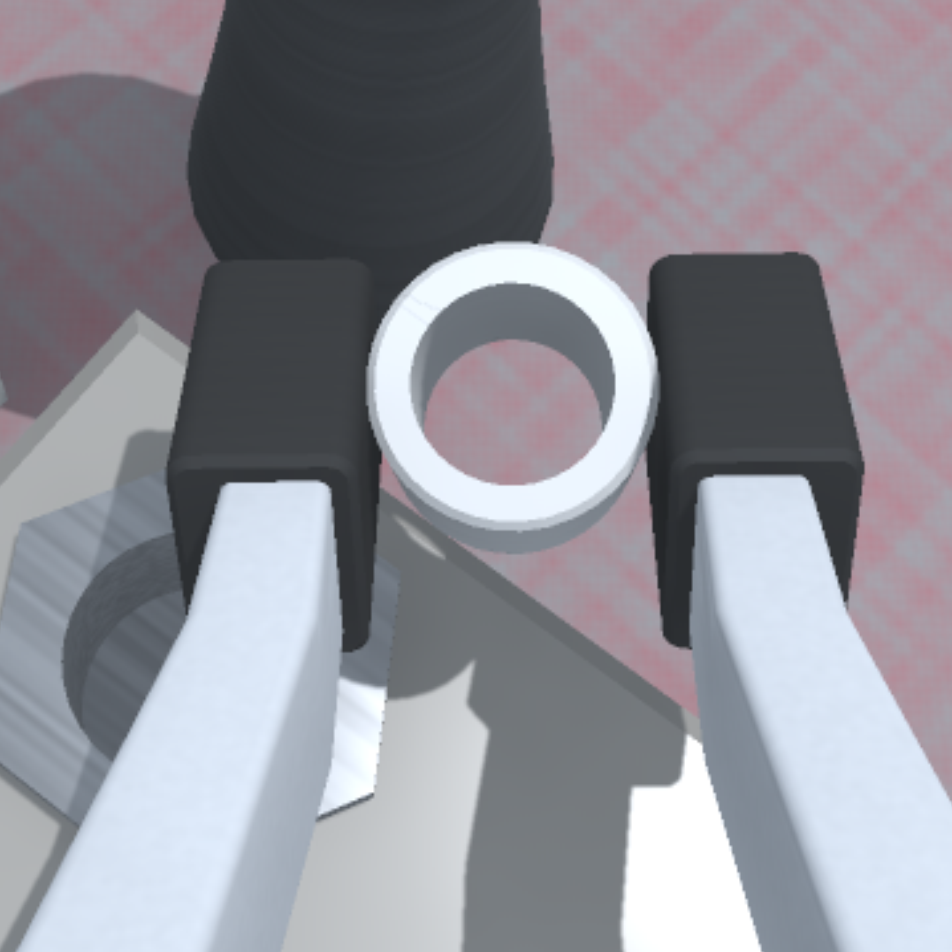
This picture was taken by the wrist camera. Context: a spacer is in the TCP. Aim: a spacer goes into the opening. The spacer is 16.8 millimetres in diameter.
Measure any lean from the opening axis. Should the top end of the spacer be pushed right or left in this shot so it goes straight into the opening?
Right.
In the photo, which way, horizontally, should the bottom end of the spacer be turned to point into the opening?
Left
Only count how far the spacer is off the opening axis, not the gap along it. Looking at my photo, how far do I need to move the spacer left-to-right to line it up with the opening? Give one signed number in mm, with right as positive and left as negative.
-19.5 mm
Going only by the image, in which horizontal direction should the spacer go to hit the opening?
Leftward
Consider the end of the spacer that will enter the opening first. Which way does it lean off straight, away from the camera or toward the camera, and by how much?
Away from the camera, 13°
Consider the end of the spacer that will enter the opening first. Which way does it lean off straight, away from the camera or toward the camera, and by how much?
Away from the camera, 13°
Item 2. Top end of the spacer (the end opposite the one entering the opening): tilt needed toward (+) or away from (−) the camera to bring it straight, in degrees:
-13°
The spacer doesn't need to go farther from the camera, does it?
No, it doesn't.
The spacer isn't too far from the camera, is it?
Yes, it is.
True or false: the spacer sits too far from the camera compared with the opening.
True
